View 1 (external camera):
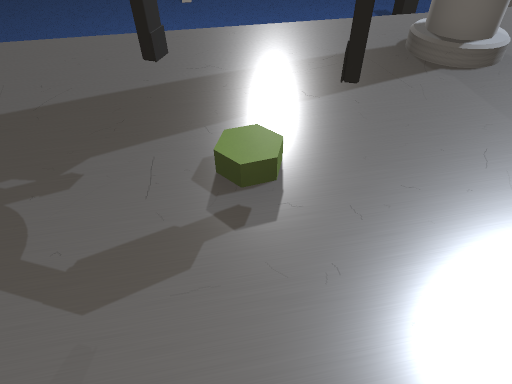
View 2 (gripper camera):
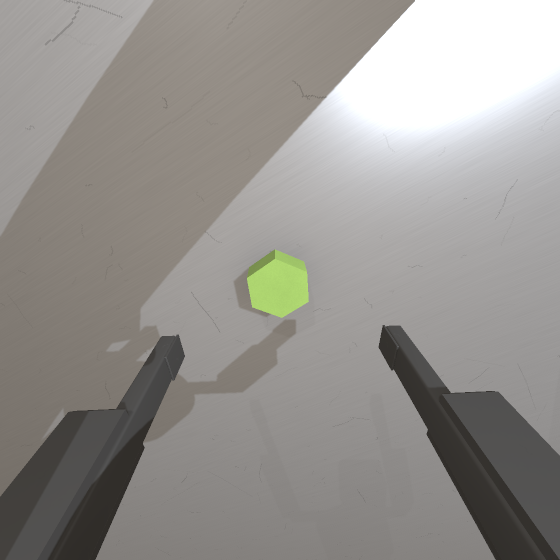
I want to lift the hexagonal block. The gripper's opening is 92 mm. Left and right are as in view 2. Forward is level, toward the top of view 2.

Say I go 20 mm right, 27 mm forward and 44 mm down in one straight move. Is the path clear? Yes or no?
Yes
